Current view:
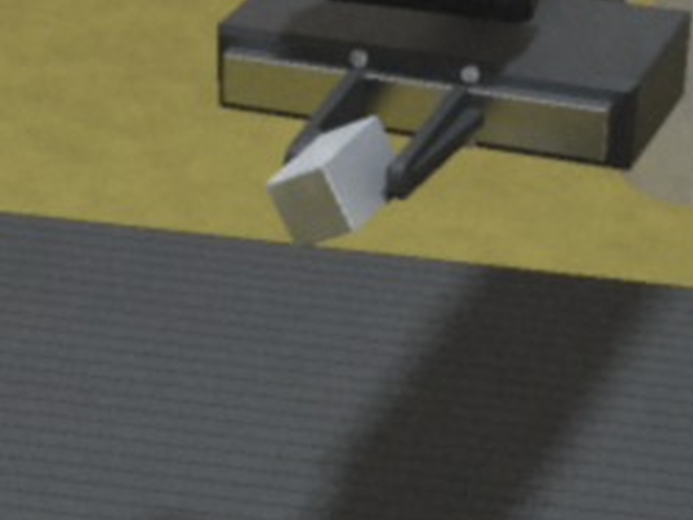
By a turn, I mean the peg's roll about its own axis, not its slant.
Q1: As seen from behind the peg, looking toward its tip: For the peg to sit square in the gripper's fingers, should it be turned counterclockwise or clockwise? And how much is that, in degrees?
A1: Counterclockwise, 29°
